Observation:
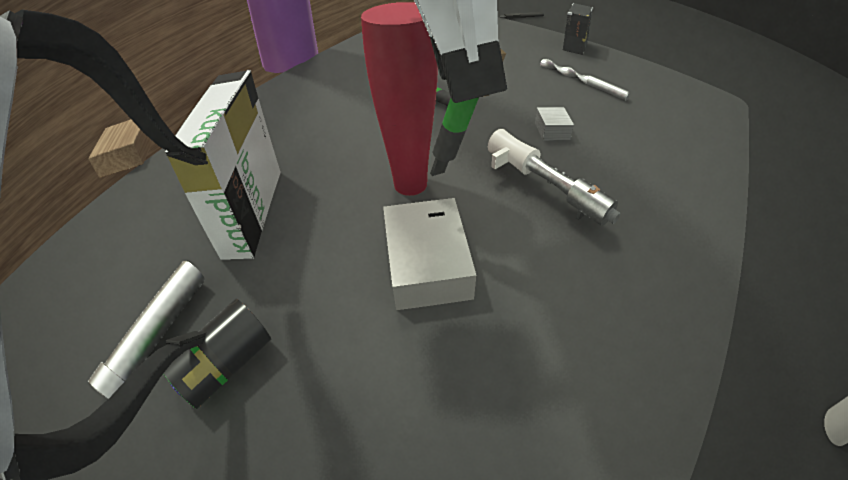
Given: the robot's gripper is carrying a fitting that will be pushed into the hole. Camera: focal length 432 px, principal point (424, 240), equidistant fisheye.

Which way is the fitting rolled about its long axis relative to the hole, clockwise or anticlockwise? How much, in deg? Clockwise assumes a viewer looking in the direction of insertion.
23° anticlockwise
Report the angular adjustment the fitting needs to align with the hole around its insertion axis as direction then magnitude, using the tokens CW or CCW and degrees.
CW 23
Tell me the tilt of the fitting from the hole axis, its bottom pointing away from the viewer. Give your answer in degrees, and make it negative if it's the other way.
6
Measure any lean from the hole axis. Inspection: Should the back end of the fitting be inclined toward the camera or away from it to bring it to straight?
The back end should be inclined 6° away from the camera.
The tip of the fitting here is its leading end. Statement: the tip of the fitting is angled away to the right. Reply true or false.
false
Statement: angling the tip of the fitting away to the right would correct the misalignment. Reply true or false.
true
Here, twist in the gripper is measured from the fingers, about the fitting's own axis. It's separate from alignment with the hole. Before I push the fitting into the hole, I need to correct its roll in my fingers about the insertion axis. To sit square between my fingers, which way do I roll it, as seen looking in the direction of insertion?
Clockwise
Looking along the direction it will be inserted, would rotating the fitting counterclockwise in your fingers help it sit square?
No
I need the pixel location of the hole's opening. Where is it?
(436, 214)
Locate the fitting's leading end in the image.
(437, 173)
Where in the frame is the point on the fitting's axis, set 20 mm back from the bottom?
(448, 143)
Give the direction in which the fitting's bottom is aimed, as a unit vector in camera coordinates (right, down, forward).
[-0.22, 0.57, 0.79]
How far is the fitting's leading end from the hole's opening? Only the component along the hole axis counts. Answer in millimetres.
26.9 mm
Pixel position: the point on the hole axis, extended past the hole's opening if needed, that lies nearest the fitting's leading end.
(435, 174)
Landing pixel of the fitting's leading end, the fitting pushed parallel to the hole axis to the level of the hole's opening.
(437, 213)
